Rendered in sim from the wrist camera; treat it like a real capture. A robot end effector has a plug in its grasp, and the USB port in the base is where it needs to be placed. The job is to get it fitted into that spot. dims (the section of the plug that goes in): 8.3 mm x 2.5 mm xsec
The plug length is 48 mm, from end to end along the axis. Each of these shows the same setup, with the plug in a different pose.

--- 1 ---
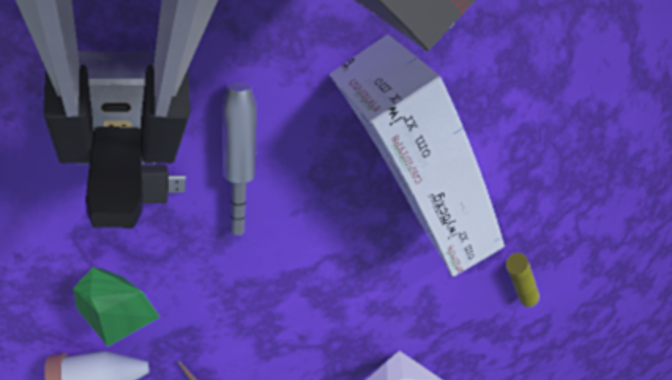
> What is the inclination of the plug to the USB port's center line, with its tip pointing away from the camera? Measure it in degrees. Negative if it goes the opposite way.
0

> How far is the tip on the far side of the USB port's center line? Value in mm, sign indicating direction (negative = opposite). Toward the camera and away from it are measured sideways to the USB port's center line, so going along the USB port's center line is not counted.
+3

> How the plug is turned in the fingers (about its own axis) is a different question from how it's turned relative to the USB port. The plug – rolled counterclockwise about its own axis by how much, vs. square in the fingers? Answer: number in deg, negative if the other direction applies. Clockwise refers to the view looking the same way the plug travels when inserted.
0
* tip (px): [117, 123]

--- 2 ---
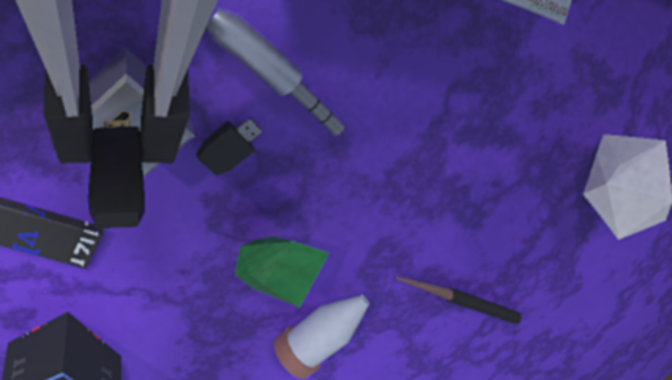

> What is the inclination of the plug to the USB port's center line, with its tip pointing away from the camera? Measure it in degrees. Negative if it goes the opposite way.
0

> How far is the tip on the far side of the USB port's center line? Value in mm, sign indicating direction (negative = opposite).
-3

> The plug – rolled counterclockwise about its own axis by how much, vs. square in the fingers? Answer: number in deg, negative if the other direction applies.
+3
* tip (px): [116, 123]

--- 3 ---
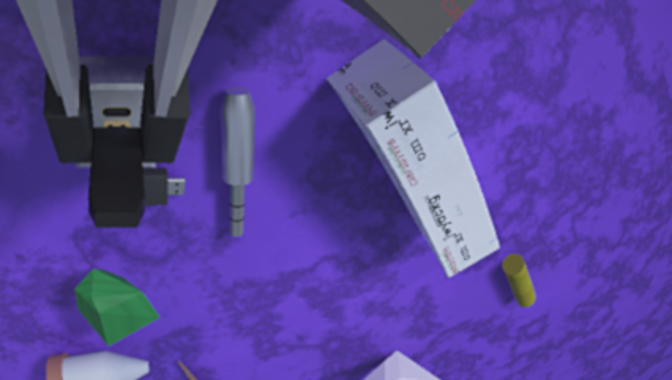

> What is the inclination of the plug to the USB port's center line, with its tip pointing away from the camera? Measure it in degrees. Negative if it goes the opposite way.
0

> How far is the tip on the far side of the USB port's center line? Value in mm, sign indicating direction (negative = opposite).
0

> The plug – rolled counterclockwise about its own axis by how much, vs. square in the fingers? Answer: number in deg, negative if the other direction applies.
0
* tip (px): [116, 123]

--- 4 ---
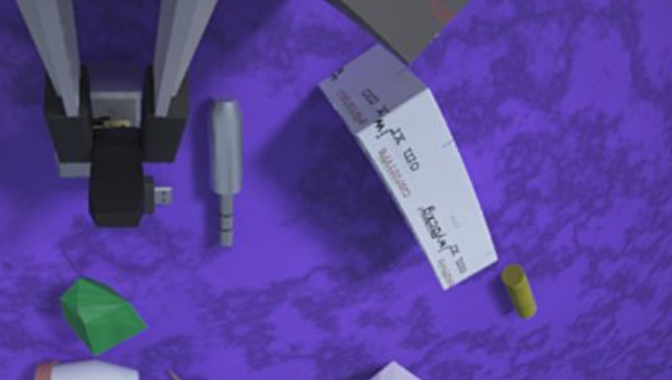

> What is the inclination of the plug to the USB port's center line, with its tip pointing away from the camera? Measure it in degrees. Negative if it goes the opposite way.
0

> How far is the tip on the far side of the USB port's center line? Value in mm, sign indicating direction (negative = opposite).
-1

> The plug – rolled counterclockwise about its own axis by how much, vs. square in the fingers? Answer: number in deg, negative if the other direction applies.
0
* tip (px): [116, 123]

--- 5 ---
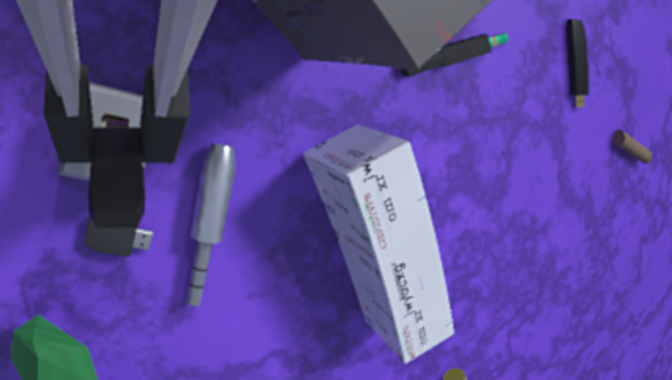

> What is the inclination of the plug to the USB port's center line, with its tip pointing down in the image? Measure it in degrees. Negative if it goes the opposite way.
-20

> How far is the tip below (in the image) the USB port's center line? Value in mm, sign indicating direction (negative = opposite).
0

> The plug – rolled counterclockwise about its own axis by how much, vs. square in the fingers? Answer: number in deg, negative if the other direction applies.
0
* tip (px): [116, 123]
